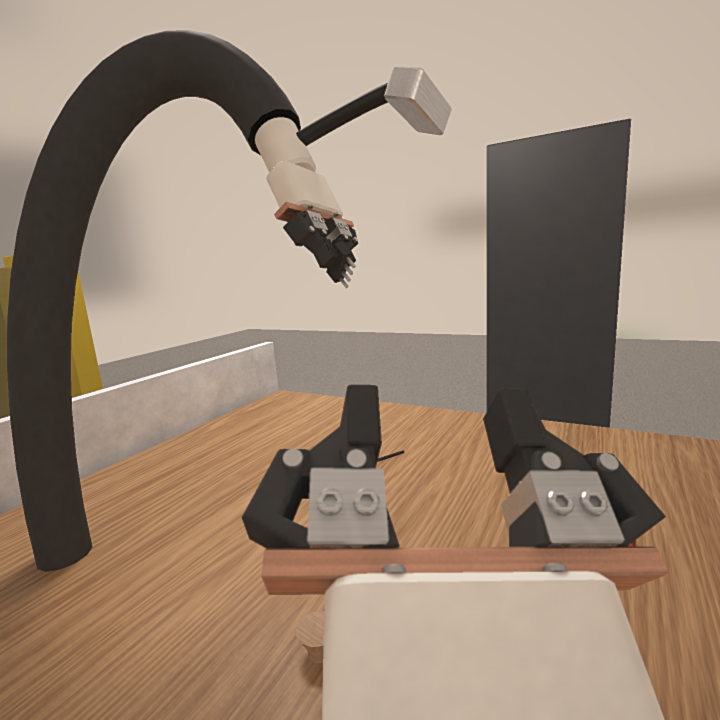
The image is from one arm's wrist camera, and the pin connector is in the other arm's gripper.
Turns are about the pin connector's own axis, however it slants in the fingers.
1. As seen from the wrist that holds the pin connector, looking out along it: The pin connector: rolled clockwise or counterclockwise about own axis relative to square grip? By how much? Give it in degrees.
26° clockwise
